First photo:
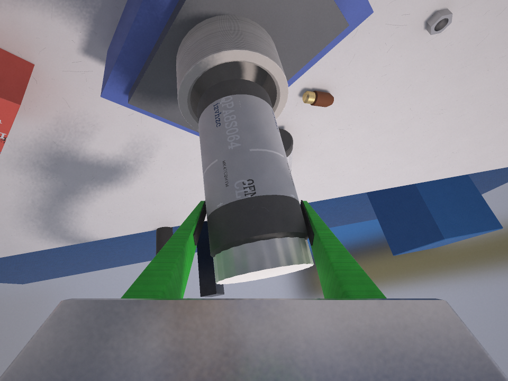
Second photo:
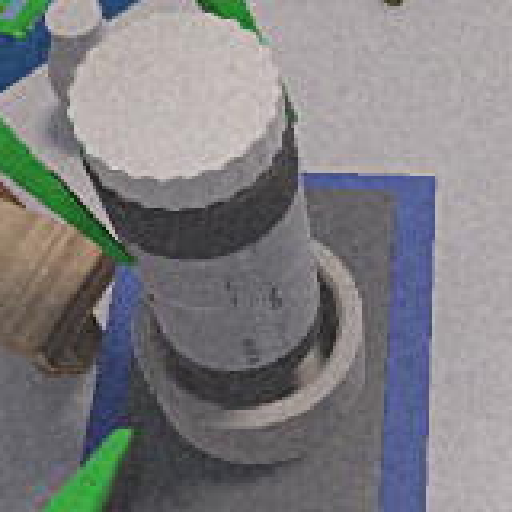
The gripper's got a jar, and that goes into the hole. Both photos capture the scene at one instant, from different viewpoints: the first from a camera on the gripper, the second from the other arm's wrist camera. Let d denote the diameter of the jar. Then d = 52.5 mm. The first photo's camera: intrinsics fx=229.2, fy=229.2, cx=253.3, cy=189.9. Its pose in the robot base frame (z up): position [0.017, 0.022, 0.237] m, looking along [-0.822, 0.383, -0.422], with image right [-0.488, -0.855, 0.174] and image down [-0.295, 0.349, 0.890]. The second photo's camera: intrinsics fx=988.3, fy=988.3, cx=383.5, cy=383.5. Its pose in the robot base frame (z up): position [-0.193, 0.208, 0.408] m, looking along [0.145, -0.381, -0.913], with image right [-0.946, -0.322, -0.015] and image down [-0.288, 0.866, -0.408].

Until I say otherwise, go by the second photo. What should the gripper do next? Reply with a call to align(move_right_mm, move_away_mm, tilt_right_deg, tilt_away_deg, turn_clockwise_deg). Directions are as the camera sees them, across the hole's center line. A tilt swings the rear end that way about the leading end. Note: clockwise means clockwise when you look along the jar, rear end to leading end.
align(0.6, 1.3, 0, 0, 0)
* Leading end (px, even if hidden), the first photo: (234, 109)
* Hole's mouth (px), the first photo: (235, 103)
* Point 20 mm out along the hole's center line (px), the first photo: (239, 125)
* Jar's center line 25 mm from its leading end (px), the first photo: (239, 136)
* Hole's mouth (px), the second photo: (247, 320)
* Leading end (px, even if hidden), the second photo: (245, 319)
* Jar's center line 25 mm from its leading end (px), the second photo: (233, 282)
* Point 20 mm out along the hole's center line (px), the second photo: (238, 292)
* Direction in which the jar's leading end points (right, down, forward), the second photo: [0.02, 0.41, 0.91]
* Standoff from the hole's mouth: 4 mm
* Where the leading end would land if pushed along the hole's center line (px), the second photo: (246, 324)
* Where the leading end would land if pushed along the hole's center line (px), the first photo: (233, 105)

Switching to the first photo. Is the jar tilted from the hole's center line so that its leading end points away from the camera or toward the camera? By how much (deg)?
0 degrees
